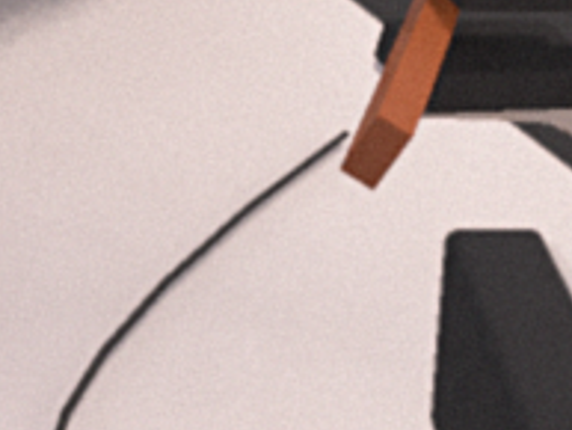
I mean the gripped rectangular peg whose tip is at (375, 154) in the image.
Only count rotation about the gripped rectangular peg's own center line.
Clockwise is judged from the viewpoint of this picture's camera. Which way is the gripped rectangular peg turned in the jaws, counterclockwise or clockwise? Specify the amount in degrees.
15° clockwise

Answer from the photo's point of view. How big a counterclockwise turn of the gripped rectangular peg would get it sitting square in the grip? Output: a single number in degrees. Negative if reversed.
15

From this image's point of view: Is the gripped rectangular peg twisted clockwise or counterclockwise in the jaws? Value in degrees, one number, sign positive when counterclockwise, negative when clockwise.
-15

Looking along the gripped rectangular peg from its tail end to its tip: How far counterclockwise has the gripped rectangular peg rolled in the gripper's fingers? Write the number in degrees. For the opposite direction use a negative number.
15
